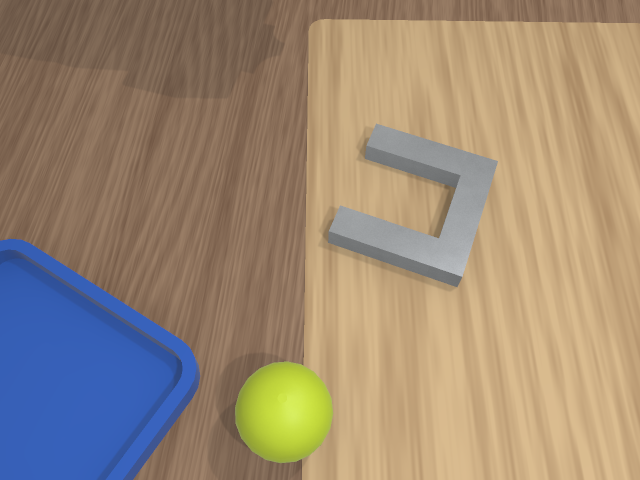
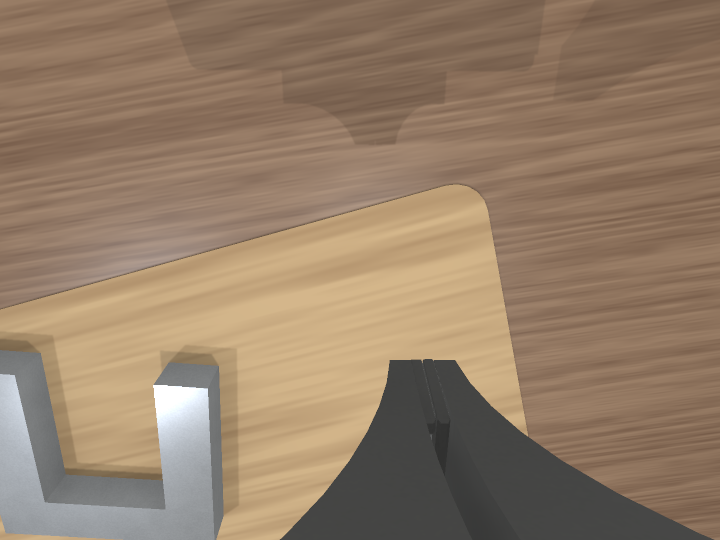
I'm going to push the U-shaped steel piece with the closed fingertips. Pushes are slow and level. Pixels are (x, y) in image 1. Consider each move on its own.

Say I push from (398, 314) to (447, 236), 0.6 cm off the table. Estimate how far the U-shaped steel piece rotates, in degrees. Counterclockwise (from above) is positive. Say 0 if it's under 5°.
14

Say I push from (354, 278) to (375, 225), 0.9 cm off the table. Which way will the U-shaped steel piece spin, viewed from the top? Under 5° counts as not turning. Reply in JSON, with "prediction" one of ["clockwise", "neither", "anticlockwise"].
{"prediction": "clockwise"}

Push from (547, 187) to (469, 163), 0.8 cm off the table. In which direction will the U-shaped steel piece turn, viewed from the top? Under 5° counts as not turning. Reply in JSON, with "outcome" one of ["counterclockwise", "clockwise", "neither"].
{"outcome": "counterclockwise"}

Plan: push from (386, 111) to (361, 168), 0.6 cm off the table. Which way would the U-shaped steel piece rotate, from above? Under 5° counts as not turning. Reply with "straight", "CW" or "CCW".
CCW

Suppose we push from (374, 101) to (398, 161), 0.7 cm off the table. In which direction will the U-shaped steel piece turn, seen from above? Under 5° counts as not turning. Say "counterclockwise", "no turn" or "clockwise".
counterclockwise

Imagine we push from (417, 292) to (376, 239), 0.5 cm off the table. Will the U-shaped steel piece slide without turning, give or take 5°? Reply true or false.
false

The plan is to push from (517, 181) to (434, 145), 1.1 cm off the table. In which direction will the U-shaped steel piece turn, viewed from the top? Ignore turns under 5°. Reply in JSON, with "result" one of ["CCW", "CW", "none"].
{"result": "CCW"}

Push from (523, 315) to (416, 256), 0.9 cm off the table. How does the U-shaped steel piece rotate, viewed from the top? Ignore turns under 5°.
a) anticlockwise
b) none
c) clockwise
c

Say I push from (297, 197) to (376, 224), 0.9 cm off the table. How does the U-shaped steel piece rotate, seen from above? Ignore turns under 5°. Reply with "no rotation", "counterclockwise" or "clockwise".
counterclockwise
